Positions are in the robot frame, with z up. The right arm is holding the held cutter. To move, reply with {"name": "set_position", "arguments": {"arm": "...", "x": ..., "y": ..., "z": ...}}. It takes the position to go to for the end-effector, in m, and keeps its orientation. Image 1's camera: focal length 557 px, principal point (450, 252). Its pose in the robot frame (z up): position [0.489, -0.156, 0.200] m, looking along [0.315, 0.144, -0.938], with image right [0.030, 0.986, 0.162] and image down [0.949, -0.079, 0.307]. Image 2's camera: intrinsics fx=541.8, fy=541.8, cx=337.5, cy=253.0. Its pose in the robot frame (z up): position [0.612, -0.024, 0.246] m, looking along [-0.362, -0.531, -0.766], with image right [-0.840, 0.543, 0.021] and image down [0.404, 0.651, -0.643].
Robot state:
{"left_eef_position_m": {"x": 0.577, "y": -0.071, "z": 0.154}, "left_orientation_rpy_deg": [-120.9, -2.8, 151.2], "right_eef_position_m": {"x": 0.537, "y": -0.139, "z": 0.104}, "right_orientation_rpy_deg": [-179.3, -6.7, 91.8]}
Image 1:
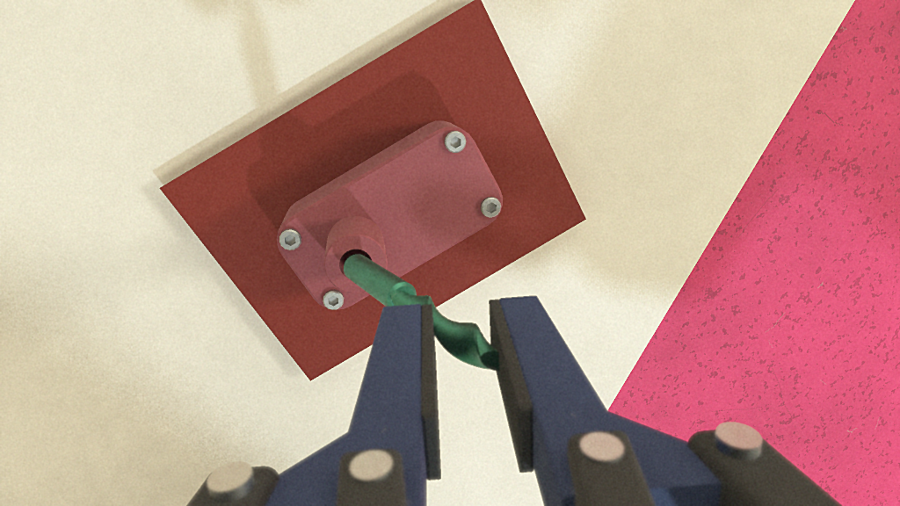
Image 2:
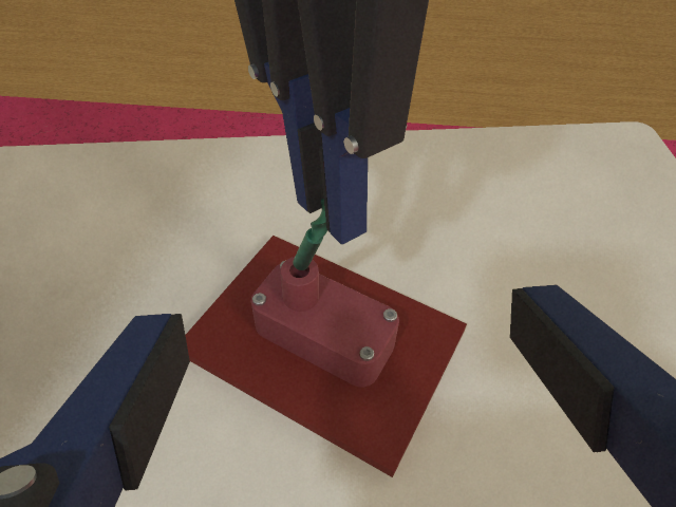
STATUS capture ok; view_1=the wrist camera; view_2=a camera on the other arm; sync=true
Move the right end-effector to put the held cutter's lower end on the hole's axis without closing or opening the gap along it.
{"name": "set_position", "arguments": {"arm": "right", "x": 0.538, "y": -0.139, "z": 0.104}}
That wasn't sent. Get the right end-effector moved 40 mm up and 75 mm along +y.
{"name": "set_position", "arguments": {"arm": "right", "x": 0.537, "y": -0.064, "z": 0.144}}
